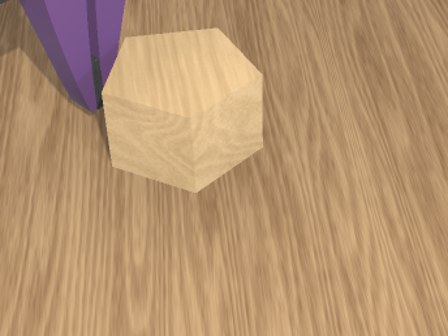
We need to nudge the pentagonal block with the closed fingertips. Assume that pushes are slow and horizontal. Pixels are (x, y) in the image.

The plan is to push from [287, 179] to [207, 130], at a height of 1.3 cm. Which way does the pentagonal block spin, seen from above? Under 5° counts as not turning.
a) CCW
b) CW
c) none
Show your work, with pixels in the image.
In the image, it goes mostly left.
The center of mass is at [182, 106]. Projected to the push's height, it's at [183, 116].
The push's line passes through the center of mass.
Pushing left, through the center of mass, slides it with almost no turn.
Answer: c
